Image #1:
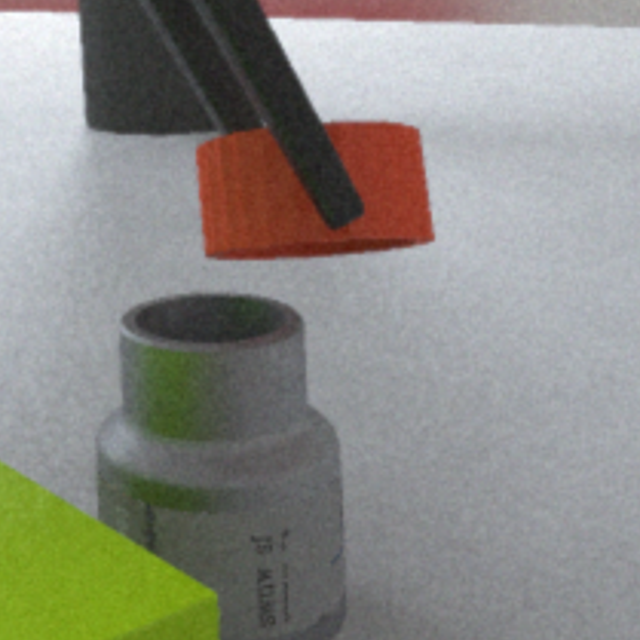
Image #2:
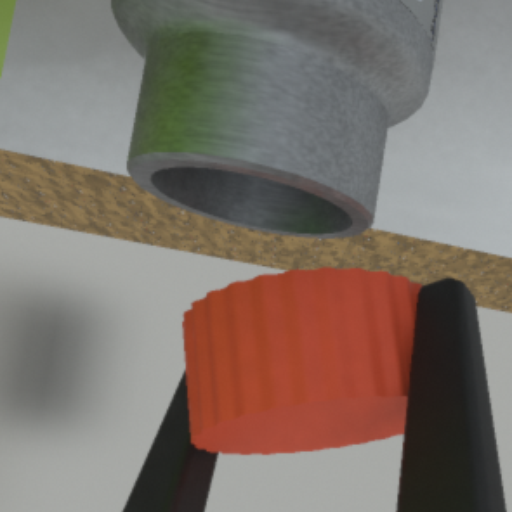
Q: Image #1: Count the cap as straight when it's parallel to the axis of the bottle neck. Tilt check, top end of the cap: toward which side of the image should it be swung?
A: Right
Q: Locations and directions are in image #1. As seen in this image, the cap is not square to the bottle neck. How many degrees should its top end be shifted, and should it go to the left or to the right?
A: 3 degrees, to the right
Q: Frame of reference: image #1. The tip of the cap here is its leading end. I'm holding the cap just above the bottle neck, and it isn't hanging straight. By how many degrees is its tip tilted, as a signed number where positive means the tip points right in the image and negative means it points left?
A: 3°
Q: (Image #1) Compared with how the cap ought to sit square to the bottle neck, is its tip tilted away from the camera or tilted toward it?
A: Toward it
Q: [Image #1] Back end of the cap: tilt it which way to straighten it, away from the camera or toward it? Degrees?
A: Toward the camera, 19°
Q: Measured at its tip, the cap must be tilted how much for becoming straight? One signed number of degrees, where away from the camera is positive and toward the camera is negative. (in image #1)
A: +19°
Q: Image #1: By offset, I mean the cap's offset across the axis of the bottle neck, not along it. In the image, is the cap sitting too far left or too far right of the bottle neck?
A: Right
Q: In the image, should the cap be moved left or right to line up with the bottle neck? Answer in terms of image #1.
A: Left
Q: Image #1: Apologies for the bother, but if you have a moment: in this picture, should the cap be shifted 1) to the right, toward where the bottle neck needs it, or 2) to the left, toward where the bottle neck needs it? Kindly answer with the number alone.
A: 2
